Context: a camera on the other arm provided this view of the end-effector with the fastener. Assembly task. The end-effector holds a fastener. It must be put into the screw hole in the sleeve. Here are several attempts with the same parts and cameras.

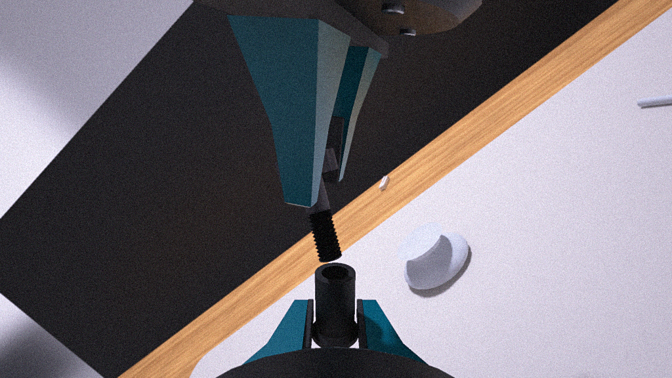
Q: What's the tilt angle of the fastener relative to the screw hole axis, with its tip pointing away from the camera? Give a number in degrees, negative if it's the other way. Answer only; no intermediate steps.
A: -13
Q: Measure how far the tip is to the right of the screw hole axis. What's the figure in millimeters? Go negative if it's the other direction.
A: -1.4
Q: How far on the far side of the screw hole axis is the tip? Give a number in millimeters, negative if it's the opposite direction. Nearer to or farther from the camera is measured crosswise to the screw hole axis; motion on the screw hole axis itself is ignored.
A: -1.1
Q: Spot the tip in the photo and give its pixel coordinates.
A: (330, 258)
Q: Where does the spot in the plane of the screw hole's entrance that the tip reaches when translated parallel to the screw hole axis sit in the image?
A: (330, 274)
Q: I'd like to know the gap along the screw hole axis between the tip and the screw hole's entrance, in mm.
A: 5.8

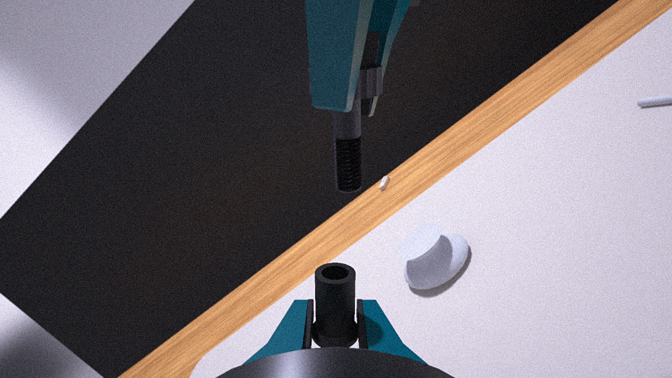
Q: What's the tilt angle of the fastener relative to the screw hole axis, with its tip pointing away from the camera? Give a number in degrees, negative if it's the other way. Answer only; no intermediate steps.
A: 9
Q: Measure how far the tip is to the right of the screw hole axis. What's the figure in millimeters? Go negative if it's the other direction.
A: 4.0
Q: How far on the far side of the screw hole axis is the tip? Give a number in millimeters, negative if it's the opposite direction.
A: -2.4
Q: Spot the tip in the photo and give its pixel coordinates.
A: (348, 187)
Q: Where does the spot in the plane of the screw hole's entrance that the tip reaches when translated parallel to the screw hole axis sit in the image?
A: (347, 276)
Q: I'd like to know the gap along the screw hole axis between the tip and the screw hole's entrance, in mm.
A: 30.1

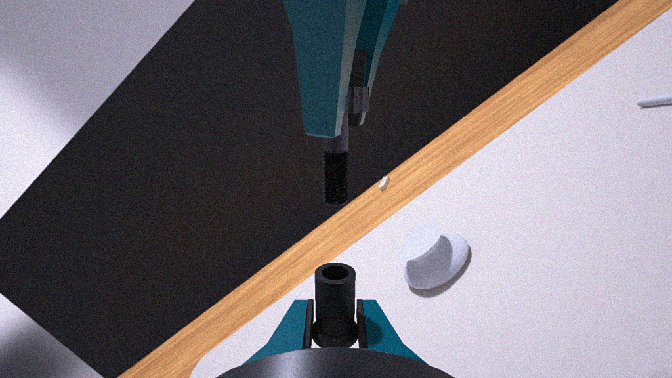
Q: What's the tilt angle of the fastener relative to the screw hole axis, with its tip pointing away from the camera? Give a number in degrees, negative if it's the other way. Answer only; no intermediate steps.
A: 0
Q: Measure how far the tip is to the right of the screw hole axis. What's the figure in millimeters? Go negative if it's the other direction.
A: 0.0
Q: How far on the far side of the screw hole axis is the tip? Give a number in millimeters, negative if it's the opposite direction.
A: 0.0
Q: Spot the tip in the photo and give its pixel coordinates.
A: (335, 201)
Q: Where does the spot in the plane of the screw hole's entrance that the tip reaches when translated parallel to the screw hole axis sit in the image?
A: (335, 272)
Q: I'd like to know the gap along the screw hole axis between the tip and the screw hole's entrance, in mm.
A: 24.7

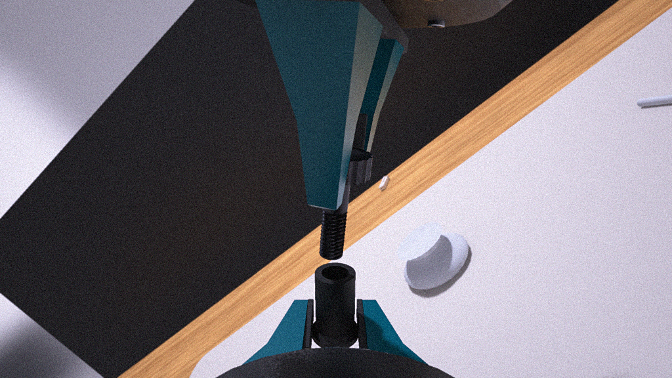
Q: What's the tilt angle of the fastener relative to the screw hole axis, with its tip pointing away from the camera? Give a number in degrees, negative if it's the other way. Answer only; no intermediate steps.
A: 4
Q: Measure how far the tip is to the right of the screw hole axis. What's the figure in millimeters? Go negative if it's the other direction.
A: -1.4
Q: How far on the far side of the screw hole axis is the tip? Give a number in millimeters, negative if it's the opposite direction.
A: 0.4
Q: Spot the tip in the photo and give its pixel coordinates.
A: (330, 254)
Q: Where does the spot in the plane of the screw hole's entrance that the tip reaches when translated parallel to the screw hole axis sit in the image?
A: (331, 272)
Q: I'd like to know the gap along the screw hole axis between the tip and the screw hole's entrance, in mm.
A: 6.5

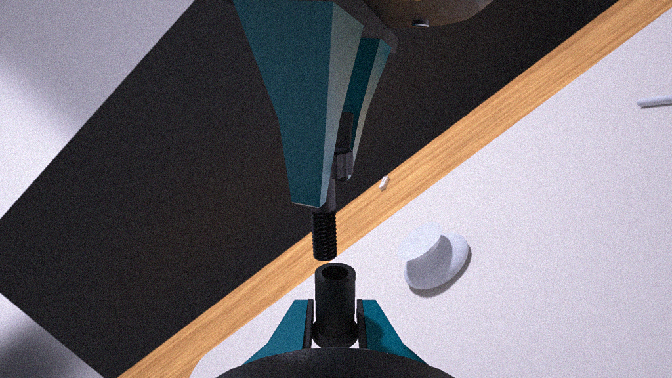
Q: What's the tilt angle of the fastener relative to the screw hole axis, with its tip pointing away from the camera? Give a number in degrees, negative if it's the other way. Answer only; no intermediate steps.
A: -1
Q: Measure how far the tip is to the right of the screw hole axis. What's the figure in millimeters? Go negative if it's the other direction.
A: -3.2
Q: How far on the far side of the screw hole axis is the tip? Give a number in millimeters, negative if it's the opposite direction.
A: -0.8
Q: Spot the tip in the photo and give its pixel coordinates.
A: (325, 255)
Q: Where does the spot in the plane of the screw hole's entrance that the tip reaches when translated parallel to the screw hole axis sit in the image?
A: (325, 273)
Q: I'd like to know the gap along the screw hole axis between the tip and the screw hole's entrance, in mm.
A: 6.6

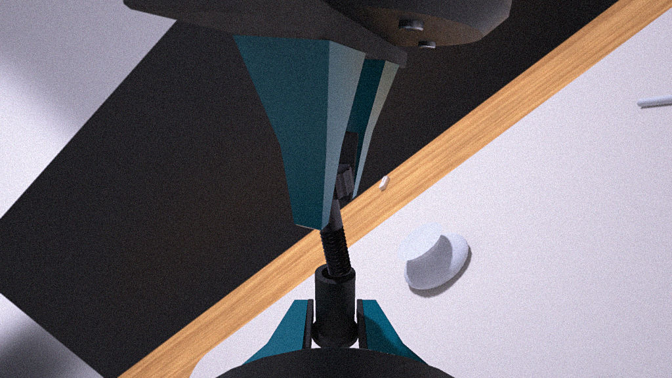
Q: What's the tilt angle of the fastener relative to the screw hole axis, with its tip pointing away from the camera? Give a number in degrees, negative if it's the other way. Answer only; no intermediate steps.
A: 1
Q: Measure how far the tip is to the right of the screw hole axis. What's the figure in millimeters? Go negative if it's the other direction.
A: 1.7
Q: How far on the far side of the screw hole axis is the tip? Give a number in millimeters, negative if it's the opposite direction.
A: -0.6
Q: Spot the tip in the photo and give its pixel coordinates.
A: (340, 271)
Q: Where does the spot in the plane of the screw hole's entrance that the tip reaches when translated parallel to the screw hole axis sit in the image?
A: (340, 273)
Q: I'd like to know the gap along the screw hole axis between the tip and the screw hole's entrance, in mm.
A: 0.8

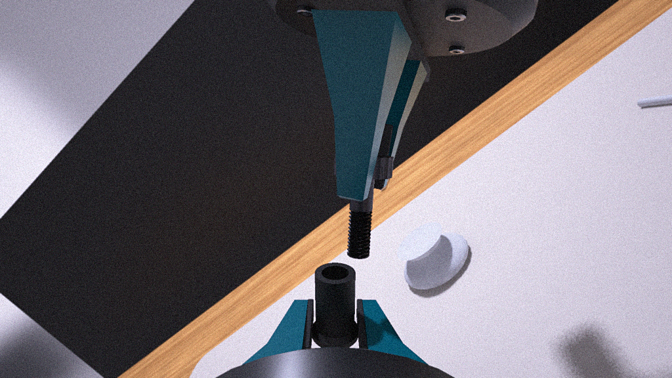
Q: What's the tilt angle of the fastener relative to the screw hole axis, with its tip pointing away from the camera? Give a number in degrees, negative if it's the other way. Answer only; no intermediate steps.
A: -7
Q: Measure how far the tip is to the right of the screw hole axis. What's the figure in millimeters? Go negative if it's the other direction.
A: 7.7
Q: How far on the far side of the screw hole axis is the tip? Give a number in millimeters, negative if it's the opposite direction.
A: 5.4
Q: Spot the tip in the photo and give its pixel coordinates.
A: (358, 255)
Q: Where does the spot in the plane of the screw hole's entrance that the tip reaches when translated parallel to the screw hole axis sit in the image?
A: (357, 264)
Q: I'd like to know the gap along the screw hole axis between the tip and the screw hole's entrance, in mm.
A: 3.7

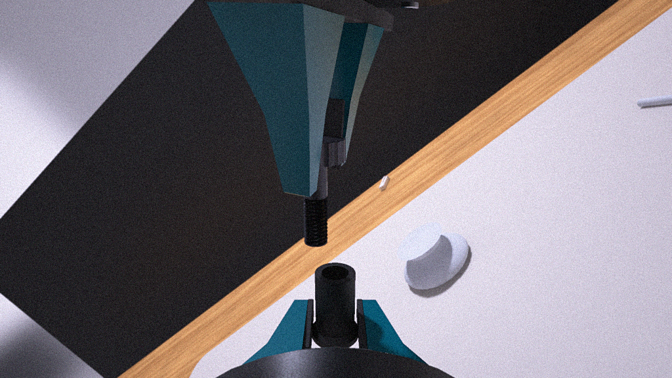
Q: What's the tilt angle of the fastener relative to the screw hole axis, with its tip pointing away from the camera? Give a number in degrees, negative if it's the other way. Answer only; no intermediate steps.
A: 0
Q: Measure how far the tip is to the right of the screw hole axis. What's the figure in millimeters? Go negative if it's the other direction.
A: -6.2
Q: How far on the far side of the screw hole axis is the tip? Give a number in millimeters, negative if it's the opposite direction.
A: 3.2
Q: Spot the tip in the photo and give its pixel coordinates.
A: (316, 242)
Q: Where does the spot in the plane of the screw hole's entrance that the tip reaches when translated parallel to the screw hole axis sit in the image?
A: (316, 267)
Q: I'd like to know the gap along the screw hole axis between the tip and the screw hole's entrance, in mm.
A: 9.5
